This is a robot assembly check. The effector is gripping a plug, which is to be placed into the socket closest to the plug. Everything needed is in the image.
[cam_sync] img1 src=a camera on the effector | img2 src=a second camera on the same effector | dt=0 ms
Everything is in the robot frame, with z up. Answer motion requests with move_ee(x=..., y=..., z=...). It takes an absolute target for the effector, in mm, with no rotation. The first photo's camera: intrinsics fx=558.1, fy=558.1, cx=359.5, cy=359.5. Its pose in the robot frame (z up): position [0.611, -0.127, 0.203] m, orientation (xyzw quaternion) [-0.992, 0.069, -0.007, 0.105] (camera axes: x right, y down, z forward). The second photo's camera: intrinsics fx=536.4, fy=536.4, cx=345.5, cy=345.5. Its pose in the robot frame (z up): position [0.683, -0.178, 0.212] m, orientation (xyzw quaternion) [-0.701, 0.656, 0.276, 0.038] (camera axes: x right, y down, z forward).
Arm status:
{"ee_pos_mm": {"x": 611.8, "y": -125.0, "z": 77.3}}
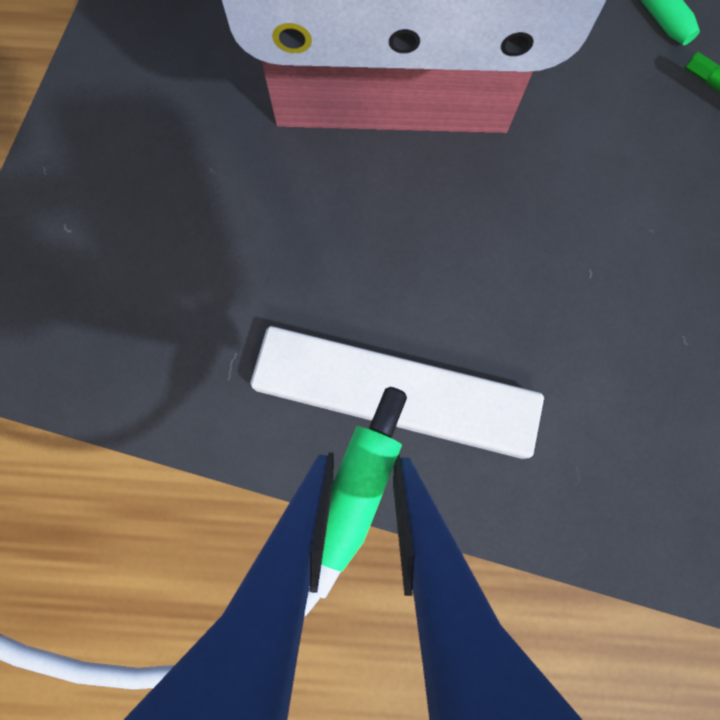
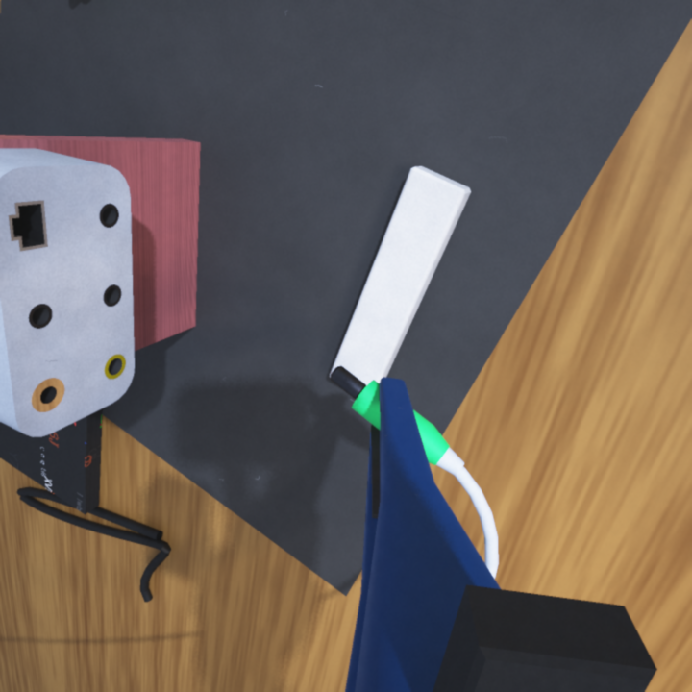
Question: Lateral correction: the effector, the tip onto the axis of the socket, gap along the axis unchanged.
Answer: move_ee(x=611.9, y=-125.0, z=79.1)
